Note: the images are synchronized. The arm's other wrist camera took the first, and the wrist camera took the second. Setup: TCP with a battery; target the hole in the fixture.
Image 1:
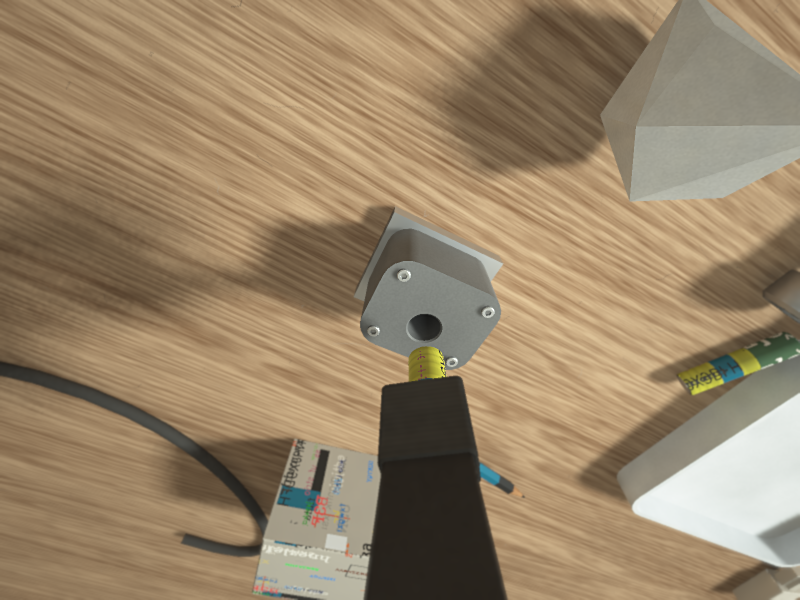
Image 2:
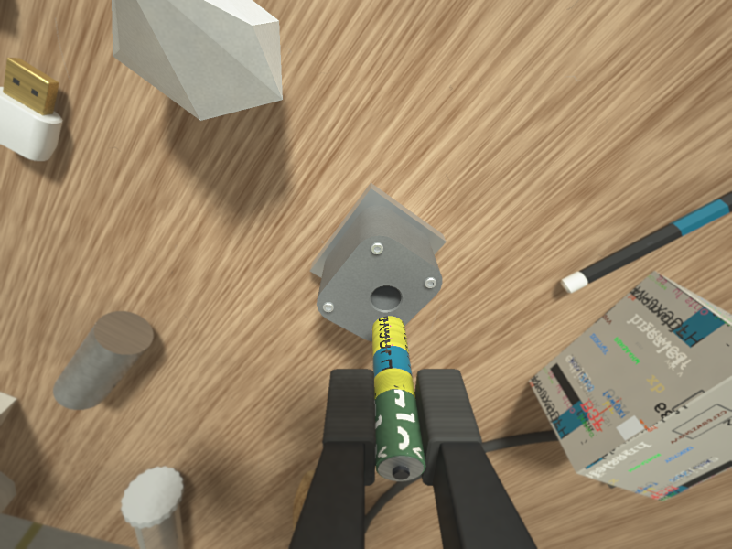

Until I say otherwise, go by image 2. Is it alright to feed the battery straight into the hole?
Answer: Yes. It's lined up and straight, so guide it straight in.
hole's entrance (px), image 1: [424, 328]
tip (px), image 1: [426, 359]
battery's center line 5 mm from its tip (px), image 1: [426, 371]
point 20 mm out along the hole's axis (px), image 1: [426, 370]
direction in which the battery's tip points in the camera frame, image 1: [0.02, -0.52, 0.86]
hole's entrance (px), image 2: [386, 299]
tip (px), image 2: [388, 328]
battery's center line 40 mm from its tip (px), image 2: [399, 450]
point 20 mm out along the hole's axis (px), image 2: [389, 338]
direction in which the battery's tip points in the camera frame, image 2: [0.00, -0.53, 0.85]
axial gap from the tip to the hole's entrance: 15.5 mm
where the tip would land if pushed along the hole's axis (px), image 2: [386, 299]
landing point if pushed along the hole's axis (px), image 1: [424, 328]

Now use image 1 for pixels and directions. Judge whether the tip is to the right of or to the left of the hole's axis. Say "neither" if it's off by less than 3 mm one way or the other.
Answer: neither
